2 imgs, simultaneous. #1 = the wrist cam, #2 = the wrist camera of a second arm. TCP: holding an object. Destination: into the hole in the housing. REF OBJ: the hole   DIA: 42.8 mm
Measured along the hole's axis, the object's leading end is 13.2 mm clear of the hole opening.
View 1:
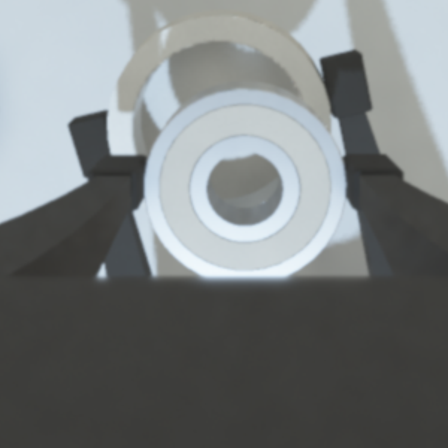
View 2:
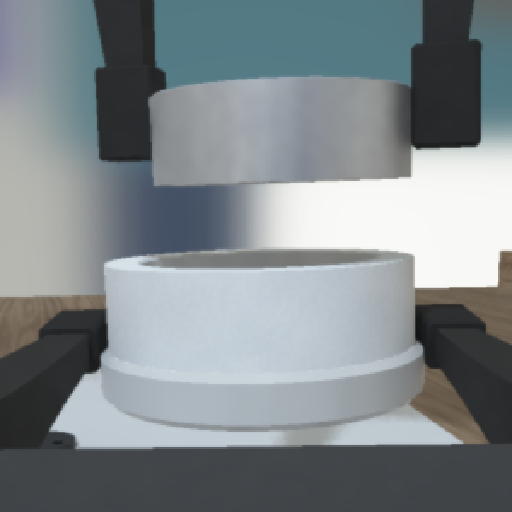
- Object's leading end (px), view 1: (244, 173)
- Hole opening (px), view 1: (219, 129)
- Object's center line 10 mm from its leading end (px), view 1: (244, 184)
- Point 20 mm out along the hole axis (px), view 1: (216, 145)
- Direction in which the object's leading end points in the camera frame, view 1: [0.02, -0.20, 0.98]
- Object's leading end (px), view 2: (281, 182)
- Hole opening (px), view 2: (258, 258)
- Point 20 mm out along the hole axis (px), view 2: (255, 145)
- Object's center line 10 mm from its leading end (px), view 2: (280, 120)
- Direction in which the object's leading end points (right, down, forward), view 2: [0.03, 0.99, 0.14]
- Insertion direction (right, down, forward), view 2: [0.03, 0.99, 0.13]
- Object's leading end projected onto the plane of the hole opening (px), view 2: (283, 261)
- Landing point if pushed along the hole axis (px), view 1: (244, 161)
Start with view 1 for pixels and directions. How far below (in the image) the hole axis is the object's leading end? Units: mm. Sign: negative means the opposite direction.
8
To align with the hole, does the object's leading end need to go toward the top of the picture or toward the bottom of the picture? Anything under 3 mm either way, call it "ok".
Up
